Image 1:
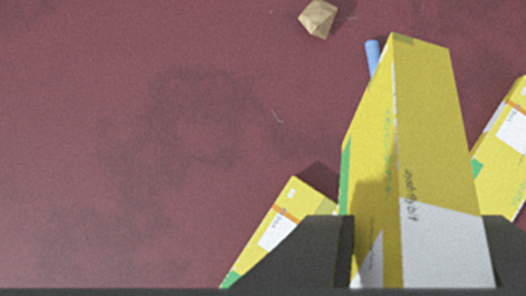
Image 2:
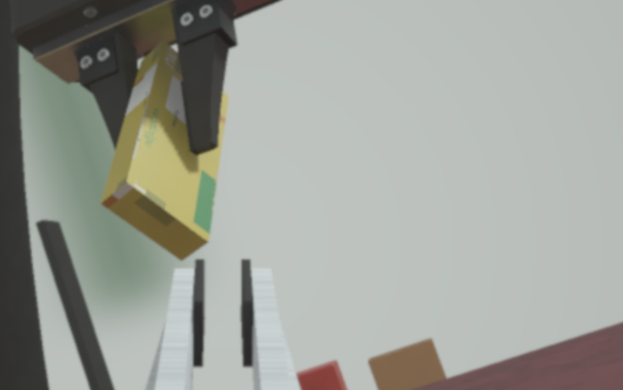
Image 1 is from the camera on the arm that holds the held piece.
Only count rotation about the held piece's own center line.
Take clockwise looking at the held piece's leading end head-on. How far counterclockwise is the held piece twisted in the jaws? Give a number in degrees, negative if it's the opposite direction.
20

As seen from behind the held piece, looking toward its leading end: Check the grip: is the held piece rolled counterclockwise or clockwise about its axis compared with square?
Clockwise
